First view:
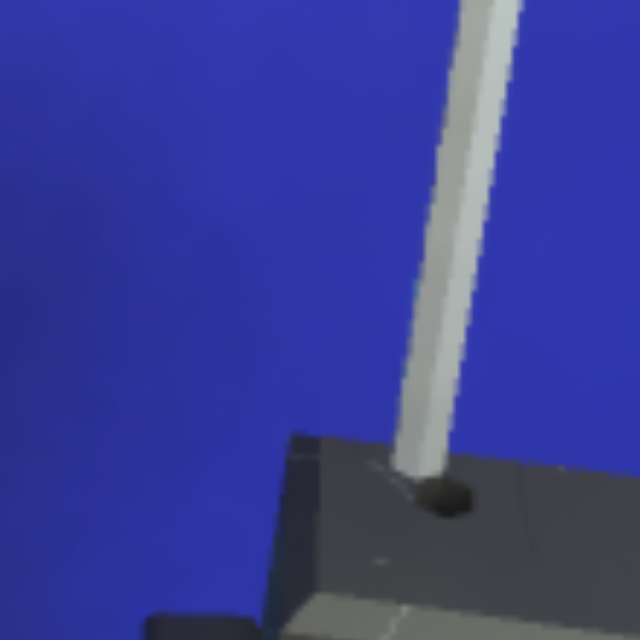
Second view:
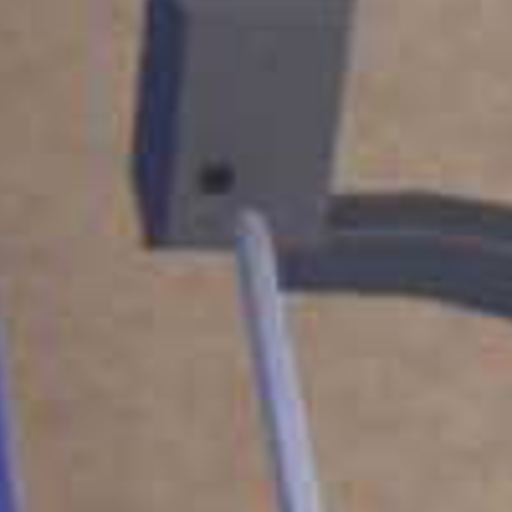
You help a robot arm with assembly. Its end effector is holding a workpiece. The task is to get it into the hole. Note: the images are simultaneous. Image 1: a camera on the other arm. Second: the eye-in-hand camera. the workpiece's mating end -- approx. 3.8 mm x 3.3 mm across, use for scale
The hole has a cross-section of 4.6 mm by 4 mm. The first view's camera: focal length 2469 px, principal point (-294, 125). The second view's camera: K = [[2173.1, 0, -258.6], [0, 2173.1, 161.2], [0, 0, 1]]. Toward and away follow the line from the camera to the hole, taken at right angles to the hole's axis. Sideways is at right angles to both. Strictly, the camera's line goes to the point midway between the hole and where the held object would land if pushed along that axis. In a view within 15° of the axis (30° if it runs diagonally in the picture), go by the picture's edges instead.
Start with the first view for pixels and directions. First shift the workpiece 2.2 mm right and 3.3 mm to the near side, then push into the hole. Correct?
No. That move goes the wrong way. Swing the workpiece's back end 2.4° to the near side, pivoting on its tip. Move the workpiece 2.2 mm right and 3.3 mm to the far side. Then guide it straight in.
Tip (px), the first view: (416, 464)
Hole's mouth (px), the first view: (444, 496)
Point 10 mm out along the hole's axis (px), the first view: (466, 387)
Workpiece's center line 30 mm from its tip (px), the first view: (476, 85)
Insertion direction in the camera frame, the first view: [0.02, 0.82, 0.57]
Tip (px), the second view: (247, 223)
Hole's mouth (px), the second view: (215, 179)
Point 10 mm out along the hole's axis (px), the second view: (227, 223)
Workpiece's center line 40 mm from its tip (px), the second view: (286, 442)
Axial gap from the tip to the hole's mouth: 5.3 mm
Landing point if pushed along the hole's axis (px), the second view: (240, 200)
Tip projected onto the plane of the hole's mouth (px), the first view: (405, 521)

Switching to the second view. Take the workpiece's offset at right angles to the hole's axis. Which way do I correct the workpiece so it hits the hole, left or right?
left
